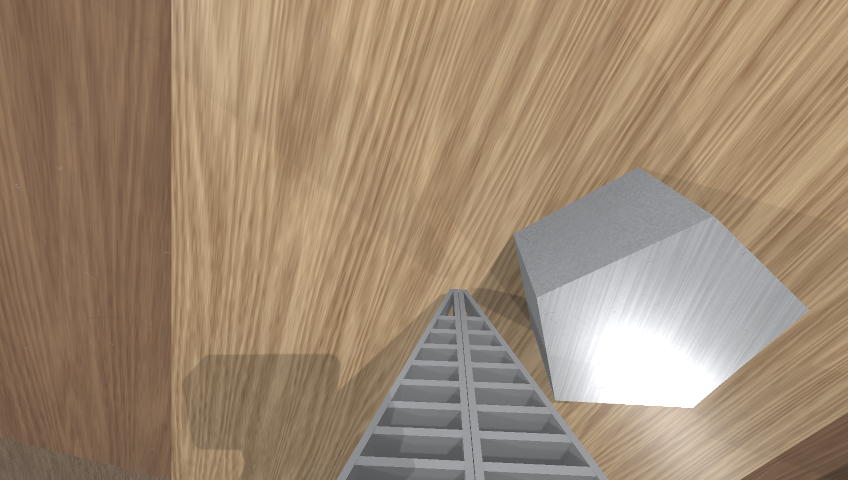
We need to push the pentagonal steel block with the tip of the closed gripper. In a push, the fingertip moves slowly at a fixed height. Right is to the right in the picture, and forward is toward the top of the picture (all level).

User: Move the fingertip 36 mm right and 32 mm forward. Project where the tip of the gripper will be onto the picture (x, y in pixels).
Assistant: (553, 233)

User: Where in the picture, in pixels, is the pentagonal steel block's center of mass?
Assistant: (627, 295)

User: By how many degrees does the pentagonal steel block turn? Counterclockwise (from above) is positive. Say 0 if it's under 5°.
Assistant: -31

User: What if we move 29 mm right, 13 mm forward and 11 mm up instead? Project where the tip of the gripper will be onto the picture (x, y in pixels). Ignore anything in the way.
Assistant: (533, 290)
